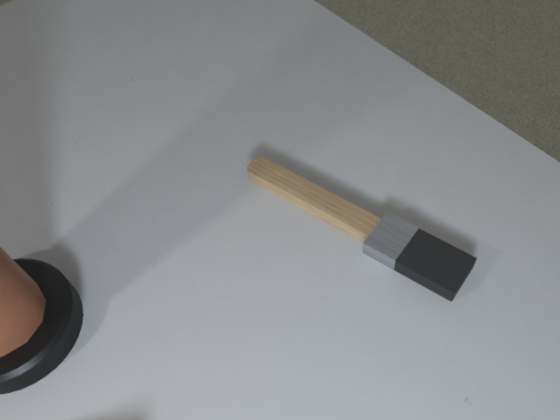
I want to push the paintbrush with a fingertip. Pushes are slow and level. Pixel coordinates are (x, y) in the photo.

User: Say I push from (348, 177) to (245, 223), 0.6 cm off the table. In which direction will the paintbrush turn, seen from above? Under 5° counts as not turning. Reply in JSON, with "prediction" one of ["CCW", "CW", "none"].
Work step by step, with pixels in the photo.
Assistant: In the photo, it goes mostly left.
The center of mass is at (365, 226).
The push's line passes above the center of mass.
Pushing left, above the center of mass, turns it counterclockwise.
Answer: {"prediction": "CCW"}
